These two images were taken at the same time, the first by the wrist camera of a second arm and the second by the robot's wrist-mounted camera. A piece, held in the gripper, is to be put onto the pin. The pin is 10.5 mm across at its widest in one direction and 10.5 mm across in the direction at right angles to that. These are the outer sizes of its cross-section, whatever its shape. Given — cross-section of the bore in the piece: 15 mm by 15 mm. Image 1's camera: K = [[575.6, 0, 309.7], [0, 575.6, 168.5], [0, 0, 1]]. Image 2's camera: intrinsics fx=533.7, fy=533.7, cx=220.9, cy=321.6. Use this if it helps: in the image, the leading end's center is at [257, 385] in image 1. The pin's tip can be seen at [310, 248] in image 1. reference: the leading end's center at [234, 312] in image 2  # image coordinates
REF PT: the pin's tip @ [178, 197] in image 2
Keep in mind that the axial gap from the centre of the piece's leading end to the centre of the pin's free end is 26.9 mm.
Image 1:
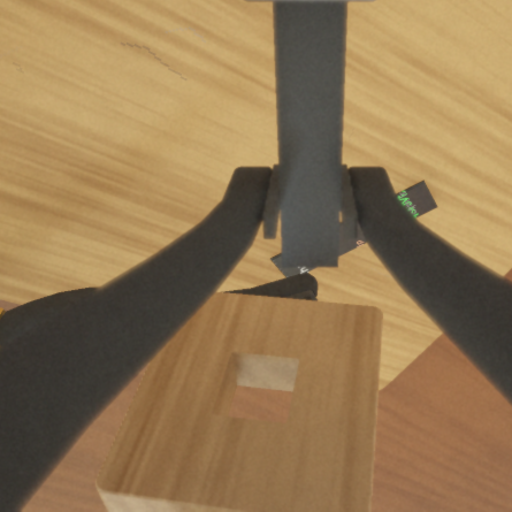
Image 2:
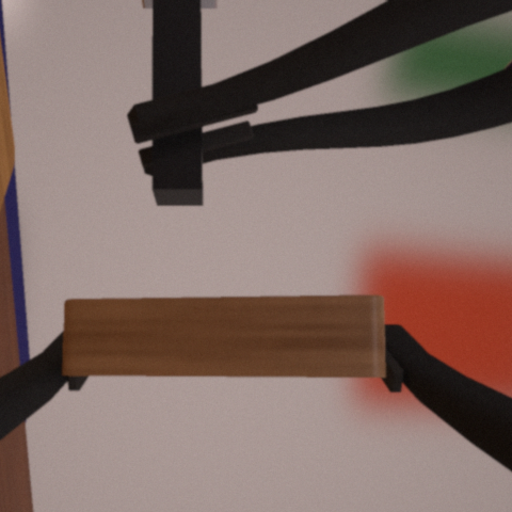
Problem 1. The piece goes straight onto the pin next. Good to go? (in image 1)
No. Tilt the piece's rear end 2° left, pivoting on its leading end. Turn it 9° clockwise, as seen from its rear end. Shift the piece 11.6 mm right and 10.5 mm to the far side. Then push it straight on.

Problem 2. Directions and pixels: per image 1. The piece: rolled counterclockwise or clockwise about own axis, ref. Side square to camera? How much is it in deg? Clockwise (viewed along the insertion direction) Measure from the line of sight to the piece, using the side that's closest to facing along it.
Counterclockwise, 20°

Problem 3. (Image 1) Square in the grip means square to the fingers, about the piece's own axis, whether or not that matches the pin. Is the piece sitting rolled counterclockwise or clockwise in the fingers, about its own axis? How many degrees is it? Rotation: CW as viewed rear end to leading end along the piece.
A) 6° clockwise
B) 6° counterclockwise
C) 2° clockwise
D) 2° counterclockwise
B
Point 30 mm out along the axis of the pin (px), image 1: [310, 350]
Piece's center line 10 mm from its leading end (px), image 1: [261, 414]
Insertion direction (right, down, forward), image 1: [0.00, -0.84, -0.55]
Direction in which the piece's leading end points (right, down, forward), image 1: [-0.04, -0.83, -0.56]
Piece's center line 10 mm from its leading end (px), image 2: [234, 364]
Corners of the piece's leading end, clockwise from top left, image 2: [58, 298], [386, 294], [350, 321], [145, 323]
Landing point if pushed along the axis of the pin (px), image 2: [232, 178]
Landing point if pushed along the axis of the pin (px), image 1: [249, 290]

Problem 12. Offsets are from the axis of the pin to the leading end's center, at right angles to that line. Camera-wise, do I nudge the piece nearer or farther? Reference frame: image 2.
farther

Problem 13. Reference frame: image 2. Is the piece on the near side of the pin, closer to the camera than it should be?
Yes

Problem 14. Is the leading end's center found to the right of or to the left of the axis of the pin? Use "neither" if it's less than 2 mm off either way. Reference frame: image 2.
Right
